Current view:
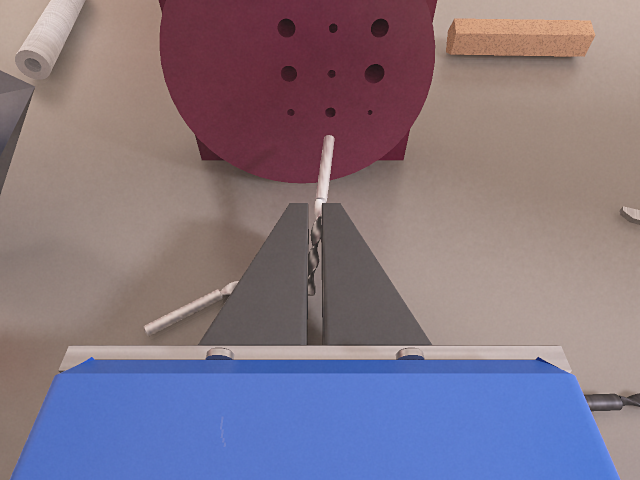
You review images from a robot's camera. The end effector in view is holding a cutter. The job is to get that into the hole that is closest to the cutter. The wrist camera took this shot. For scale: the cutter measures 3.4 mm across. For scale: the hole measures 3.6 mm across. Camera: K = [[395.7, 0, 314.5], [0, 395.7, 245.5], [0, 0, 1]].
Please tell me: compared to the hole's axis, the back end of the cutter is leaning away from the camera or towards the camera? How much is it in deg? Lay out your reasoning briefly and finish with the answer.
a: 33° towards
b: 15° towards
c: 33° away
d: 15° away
Leading end at [329, 137]
50 mm back along its center line: [309, 288]
If it were straight, that would be at [334, 263]
The difference has a component of 30.4 px away from the camera
At about 2.36 px/mm, that's 30.4 / 2.36 = 12.9 mm
Its back end leans asin(12.9 / 50) = 15° that way, so its leading end points towards the camera
=> d
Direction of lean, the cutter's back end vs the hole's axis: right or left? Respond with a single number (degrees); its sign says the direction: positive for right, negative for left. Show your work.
Leading end at [329, 137]
50 mm back along its center line: [309, 288]
If it were straight, that would be at [334, 263]
The difference has a component of 27.4 px left
At about 4.03 px/mm, that's 27.4 / 4.03 = 6.8 mm
Its back end leans asin(6.8 / 50) = 8° that way, so its leading end points right
=> -8
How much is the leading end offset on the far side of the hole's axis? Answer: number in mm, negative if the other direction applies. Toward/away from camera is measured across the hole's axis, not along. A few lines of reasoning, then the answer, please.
Leading end at [329, 137], hole at [330, 112]
Gap along the axis ≈ 12.1 mm
Pushed straight in, it lands at [328, 116]
Its miss has a component of 4.0 px away from the camera
Scale that way ≈ 2.69 px/mm
Offset = 4.0 / 2.69 = 1.5 mm
=> 1.5
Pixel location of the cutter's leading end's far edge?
[329, 141]
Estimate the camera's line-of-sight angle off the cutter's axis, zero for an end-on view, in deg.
50°
